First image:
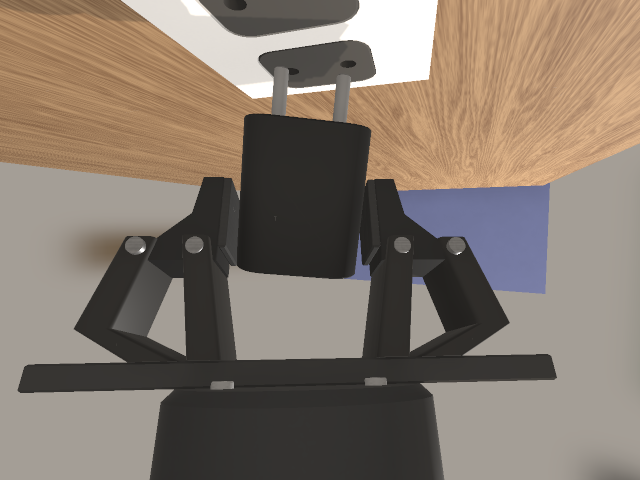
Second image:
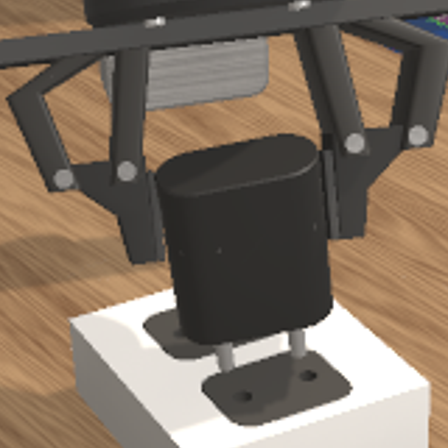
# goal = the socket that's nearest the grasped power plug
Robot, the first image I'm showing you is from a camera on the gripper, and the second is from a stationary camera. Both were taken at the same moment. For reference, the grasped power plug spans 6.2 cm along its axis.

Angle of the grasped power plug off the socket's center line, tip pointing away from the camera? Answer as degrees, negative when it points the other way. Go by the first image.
-6

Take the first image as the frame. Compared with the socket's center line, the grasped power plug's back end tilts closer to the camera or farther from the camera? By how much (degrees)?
6° farther

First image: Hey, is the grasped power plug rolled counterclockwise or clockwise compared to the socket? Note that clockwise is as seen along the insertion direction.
Clockwise

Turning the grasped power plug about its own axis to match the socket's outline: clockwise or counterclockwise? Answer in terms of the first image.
Counterclockwise

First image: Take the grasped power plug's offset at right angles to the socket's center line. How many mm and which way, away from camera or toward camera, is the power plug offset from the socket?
6.7 mm toward the camera.

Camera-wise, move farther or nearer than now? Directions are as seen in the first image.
Farther

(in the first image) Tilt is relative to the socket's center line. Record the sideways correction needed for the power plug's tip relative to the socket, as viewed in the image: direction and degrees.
Left, 6°

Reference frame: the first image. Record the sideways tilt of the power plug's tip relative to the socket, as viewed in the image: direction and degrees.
Right, 6°
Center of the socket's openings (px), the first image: (319,67)
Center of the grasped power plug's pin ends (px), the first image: (313,71)
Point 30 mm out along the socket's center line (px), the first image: (319,162)
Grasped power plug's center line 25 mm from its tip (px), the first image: (305,155)
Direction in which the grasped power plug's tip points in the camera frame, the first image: [0.10, -0.98, -0.17]
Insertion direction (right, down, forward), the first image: [0.00, -1.00, -0.06]
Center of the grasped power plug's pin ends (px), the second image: (262,360)
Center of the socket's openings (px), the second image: (275,386)
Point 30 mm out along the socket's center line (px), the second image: (272,286)
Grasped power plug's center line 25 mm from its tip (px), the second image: (252,285)
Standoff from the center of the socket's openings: 4.0 mm
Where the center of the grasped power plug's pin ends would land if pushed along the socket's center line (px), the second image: (262,373)
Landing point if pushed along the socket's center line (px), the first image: (313,57)

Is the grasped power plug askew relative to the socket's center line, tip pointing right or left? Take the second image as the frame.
Right

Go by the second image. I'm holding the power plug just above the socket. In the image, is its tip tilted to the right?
Yes
